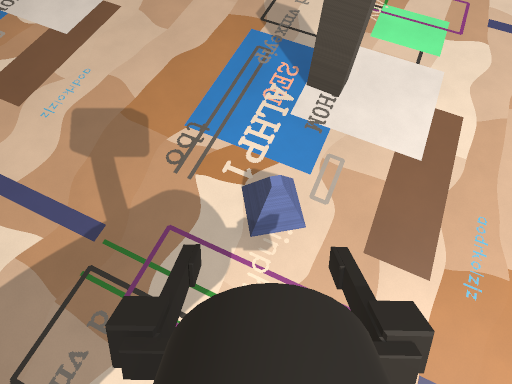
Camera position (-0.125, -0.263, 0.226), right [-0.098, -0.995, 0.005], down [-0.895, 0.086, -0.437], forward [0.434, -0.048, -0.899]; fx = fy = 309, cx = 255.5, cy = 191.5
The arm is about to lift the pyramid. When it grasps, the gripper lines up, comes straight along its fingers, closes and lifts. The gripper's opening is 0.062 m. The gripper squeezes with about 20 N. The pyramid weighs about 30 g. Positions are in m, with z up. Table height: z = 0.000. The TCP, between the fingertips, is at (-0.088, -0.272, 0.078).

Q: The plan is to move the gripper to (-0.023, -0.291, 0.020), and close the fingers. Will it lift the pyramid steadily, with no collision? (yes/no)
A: yes

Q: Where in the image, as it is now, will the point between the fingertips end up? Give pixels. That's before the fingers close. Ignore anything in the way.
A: (279, 186)

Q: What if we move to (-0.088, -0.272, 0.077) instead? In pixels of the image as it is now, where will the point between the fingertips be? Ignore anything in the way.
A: (265, 255)

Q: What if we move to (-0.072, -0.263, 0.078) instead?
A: (243, 226)

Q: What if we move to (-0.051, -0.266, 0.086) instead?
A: (245, 180)

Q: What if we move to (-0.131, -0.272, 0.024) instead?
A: (270, 351)

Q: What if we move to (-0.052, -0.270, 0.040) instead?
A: (253, 215)

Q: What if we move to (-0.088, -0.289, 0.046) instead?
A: (292, 266)
